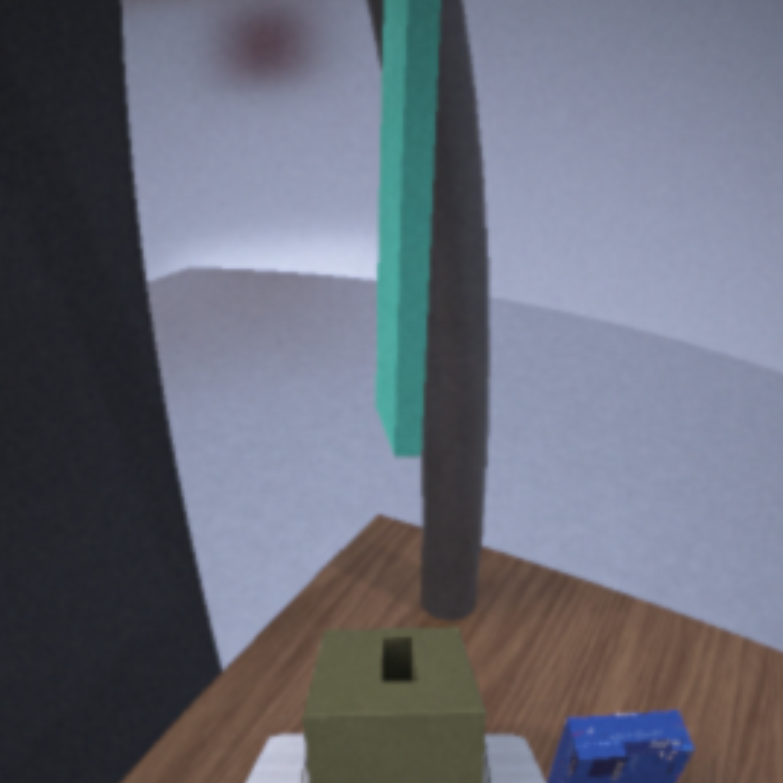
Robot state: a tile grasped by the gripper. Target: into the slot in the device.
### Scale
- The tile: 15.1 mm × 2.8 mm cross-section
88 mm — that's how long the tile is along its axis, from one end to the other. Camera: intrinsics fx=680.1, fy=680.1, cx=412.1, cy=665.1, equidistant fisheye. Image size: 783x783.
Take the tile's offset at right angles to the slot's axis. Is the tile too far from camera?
No

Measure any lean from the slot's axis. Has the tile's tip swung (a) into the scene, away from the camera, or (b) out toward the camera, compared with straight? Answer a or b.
a

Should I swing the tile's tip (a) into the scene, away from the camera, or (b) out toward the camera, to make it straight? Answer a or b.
b

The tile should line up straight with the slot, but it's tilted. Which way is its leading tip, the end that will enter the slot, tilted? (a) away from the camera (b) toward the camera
a

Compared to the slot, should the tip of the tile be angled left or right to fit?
Right.

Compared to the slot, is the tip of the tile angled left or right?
Left.

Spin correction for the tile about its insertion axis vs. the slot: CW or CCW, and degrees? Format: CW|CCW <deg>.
CW 8
